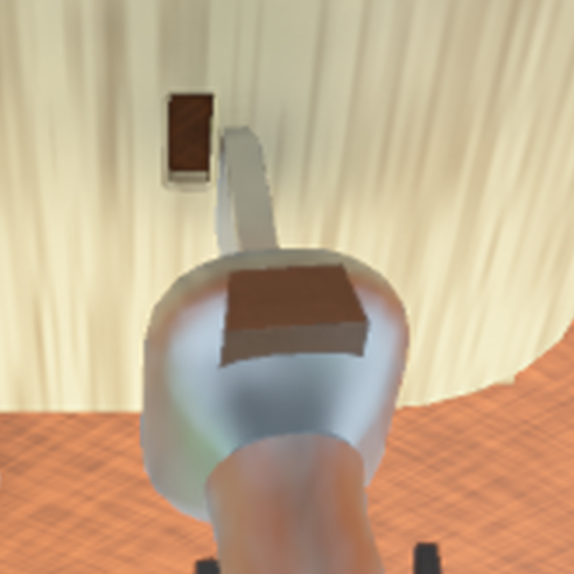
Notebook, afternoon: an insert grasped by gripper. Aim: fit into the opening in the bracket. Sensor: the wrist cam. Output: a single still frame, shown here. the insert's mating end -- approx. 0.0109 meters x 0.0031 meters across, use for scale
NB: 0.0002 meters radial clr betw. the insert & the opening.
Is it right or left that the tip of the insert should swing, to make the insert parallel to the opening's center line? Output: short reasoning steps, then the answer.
Tip at (233, 159)
30 mm back along its center line: (285, 485)
If it were straight, that would be at (242, 488)
The difference has a component of 42.6 px right
At about 14.31 px/mm, that's 42.6 / 14.31 = 3.0 mm
Its back end leans asin(3.0 / 30) = 6° that way, so its tip points left
=> right
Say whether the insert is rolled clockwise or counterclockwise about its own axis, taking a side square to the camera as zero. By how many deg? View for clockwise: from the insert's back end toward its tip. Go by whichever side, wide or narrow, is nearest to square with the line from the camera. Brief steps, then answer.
Across its tip, its midline runs from (219, 159) to (246, 158)
Square to the camera, that would run from (219, 161) to (246, 156)
So it's rolled about 9° clockwise
=> 9° clockwise
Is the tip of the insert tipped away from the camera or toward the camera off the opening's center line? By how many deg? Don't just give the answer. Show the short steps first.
If it were straight, the insert would be seen about 50° from end-on
It's seen about 50° from end-on
Its back end leans 50 - 50 = 0°
=> 0°
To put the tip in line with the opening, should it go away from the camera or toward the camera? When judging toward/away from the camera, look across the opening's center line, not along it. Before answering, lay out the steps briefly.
Tip at (233, 159), opening at (190, 143)
Gap along the axis ≈ 0.3 mm
Pushed straight in, it lands at (232, 156)
Its miss has a component of 13.6 px away from the camera
Scale that way ≈ 7.96 px/mm
Offset = 13.6 / 7.96 = 1.7 mm
=> toward
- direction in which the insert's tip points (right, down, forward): [-0.15, -0.76, 0.64]
